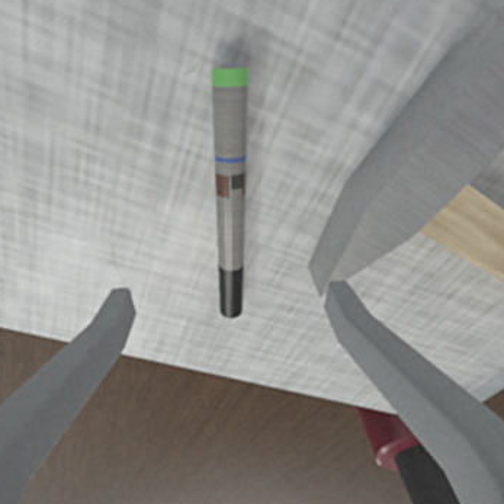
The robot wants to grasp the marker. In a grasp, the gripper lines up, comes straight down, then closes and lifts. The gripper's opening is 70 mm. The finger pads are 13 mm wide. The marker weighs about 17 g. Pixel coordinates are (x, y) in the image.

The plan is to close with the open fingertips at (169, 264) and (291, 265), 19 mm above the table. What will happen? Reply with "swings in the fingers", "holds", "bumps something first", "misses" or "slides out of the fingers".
misses
